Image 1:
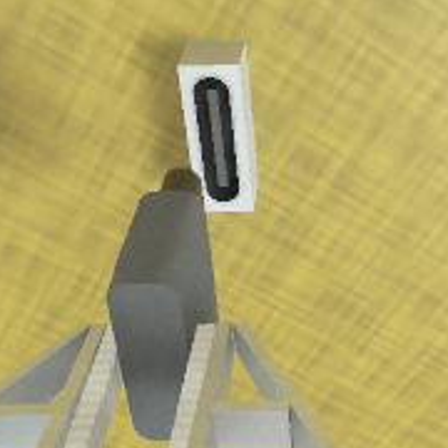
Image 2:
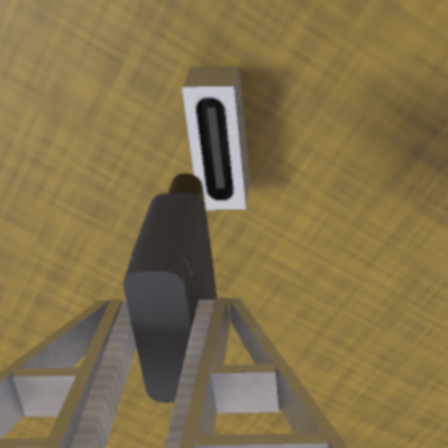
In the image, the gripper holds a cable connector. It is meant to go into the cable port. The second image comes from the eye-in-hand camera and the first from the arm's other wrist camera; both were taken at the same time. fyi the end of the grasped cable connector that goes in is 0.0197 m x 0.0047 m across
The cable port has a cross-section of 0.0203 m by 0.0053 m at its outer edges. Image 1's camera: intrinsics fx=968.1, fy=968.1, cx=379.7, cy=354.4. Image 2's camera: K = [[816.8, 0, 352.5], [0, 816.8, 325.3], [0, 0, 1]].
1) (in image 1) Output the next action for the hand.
It's lined up and straight, so push it straight in.
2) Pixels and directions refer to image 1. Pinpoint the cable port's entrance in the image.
[217, 141]
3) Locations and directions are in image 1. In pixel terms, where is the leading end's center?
[191, 236]
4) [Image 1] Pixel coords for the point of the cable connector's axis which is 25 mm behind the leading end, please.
[158, 353]
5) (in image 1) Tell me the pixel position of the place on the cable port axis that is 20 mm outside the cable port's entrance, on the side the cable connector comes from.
[199, 205]
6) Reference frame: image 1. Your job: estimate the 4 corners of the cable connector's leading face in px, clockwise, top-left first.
[161, 167], [200, 166], [217, 299], [182, 300]
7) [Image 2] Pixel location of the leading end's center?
[194, 230]
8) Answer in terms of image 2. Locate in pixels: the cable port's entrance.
[215, 151]
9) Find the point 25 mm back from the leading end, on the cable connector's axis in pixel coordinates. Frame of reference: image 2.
[167, 329]
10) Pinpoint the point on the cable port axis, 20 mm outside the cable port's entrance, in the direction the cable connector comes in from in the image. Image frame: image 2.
[200, 204]
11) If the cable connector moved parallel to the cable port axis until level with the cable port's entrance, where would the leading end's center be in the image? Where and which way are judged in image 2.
[215, 150]
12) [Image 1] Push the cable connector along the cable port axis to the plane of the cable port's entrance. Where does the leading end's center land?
[216, 142]
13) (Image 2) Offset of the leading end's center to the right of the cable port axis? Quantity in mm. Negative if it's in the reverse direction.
0
